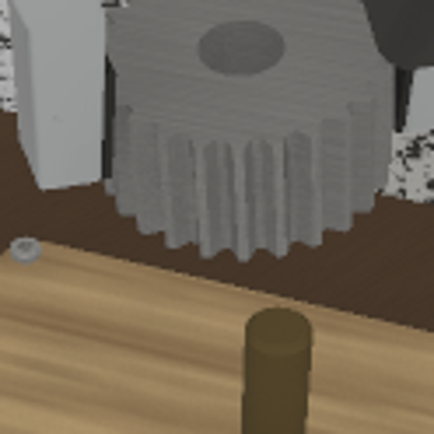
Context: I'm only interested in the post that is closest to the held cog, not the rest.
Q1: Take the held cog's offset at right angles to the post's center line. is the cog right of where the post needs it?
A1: no

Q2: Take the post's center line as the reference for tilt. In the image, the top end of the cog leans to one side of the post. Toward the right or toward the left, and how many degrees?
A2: Toward the left, 4°

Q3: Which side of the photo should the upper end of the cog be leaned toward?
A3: The right.

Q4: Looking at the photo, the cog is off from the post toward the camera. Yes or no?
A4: Yes

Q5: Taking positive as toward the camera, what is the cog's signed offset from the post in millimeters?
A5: +2.0 mm
